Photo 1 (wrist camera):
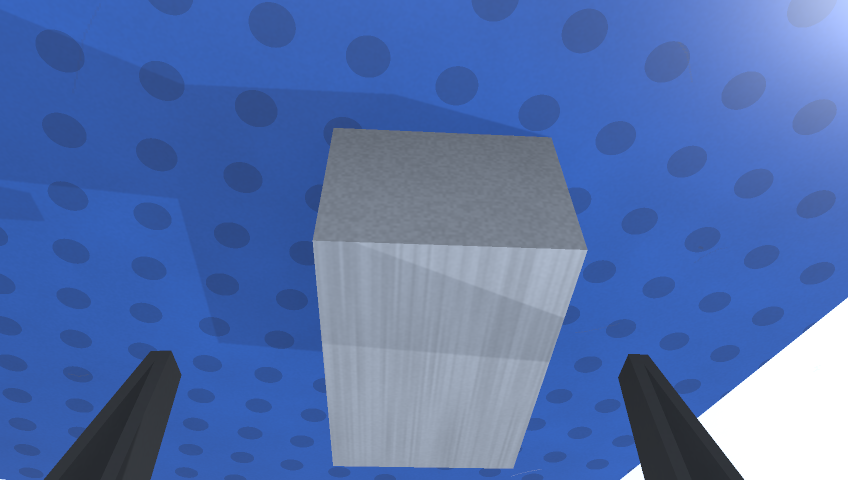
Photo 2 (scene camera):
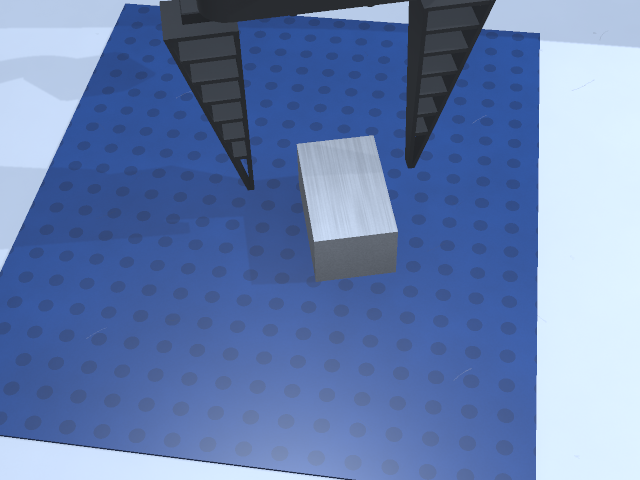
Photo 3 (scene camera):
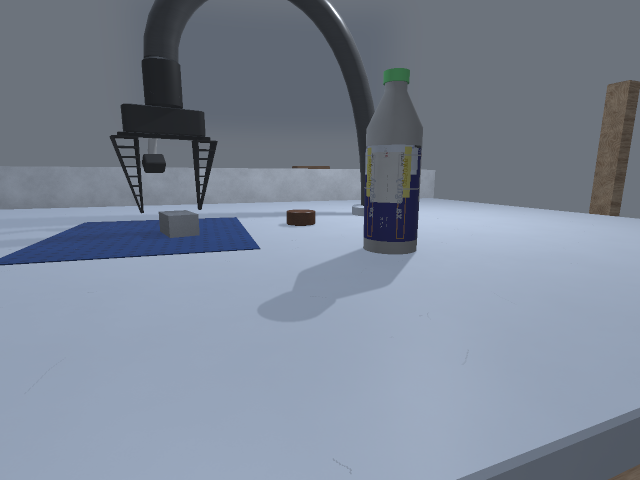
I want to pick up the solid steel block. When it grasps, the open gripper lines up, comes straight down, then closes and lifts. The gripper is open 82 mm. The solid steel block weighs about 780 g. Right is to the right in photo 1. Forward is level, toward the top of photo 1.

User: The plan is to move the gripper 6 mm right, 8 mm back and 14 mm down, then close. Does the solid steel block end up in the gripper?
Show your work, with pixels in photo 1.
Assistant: Open fingertips: (235, 332) and (623, 335)
Their height above the table: 21 mm
Way in: clear.
The fingers overlap it by 12 mm from their tips.
Width at the pads: 42 mm
Once gripped, the pads press on it head-on.
Weight: about 780 g
Center of mass: (432, 316), 1 mm horizontally from the middle of where it's gripped
The pads can hold that.
Answer: Yes.
